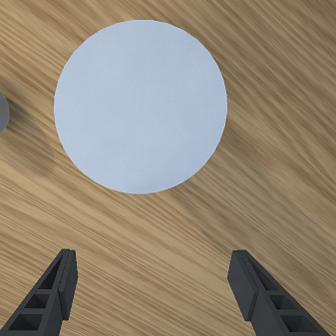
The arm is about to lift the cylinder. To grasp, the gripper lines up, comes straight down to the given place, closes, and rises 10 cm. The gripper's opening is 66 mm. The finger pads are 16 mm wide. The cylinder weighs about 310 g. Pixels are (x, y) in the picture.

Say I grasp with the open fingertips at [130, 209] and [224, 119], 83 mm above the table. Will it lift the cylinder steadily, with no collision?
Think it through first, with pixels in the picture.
Way in: clear.
The fingers overlap it by 27 mm from their tips.
They only catch its edge, so the first finger pushes it aside.
Answer: No
